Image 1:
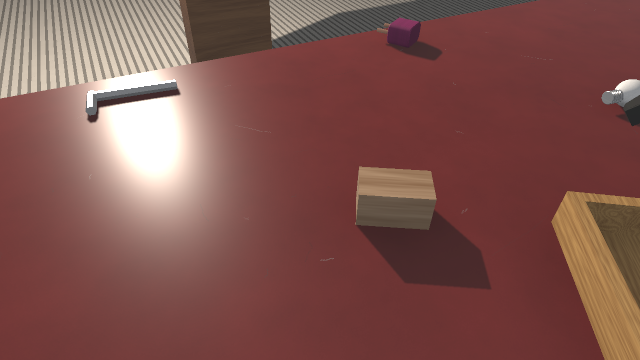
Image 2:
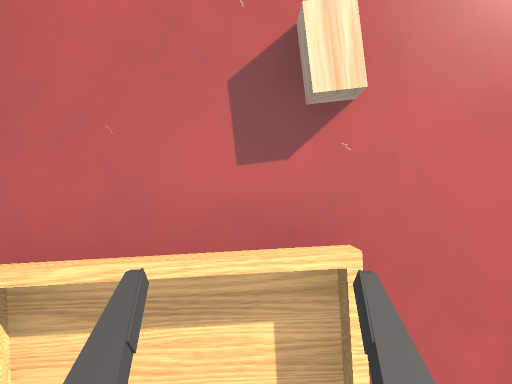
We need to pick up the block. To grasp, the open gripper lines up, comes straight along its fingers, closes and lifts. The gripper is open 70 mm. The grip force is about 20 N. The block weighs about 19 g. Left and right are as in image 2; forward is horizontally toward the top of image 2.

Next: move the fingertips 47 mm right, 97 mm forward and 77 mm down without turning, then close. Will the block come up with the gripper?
Yes.

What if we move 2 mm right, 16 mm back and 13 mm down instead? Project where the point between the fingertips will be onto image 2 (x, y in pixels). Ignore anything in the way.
(258, 314)

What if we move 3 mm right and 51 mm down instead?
(257, 254)

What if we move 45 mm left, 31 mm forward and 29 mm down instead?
(141, 186)

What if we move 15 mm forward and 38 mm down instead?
(251, 223)
